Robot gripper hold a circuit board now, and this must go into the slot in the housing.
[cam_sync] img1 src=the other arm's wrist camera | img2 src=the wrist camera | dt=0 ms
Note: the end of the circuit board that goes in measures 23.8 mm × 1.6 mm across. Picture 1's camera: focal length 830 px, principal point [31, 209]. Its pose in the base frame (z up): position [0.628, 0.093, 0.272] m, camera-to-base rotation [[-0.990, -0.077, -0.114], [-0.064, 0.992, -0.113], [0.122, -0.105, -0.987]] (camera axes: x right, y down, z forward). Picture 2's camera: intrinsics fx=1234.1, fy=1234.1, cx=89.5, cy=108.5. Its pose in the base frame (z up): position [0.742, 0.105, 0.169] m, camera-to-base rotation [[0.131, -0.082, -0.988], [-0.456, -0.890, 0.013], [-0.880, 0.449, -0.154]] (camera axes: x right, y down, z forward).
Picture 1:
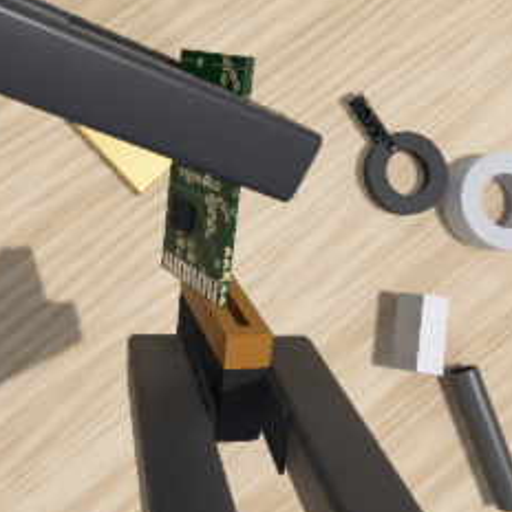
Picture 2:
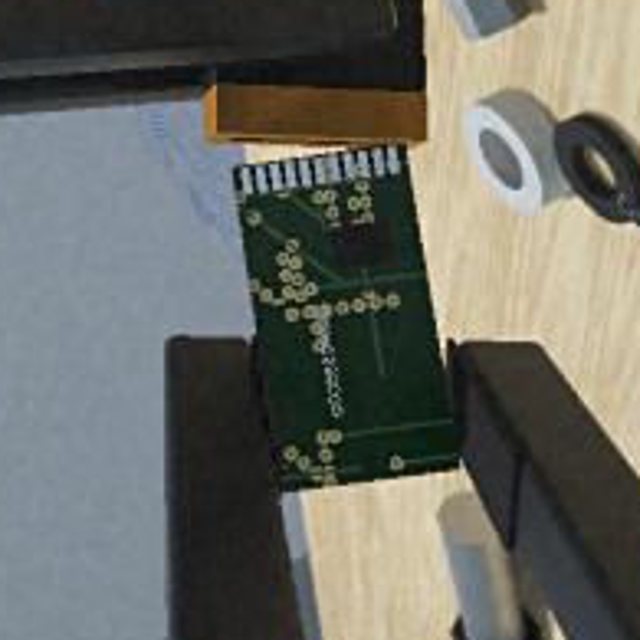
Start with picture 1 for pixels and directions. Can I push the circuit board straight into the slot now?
Not yet. Swing the circuit board's tail end 10.3° closer to the camera, pivoting on its tip. Turn it 10.8° clockwise, as seen from its tail end. Shift the circuit board 6.1 mm right and 4.1 mm farther from the camera. Then guide it straight in.
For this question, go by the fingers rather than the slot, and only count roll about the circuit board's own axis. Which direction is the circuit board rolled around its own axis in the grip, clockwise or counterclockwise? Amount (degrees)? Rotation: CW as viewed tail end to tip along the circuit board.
1.2° counterclockwise
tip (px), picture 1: [191, 286]
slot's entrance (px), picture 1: [223, 293]
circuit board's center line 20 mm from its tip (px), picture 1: [202, 183]
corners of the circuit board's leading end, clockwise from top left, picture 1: [161, 267], [168, 267], [227, 307], [219, 307]
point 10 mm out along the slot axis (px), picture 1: [228, 247]
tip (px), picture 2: [317, 154]
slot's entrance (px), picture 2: [315, 142]
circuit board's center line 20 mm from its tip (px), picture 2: [340, 300]
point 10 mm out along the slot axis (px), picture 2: [316, 211]
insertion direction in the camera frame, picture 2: [0.02, -0.98, 0.20]
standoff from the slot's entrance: 3.1 mm
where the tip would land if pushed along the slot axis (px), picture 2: [316, 132]
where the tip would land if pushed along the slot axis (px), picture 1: [190, 300]
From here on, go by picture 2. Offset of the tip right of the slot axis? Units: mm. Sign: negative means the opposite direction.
0.2
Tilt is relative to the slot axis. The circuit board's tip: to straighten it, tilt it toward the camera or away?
Away, by 6.6°.
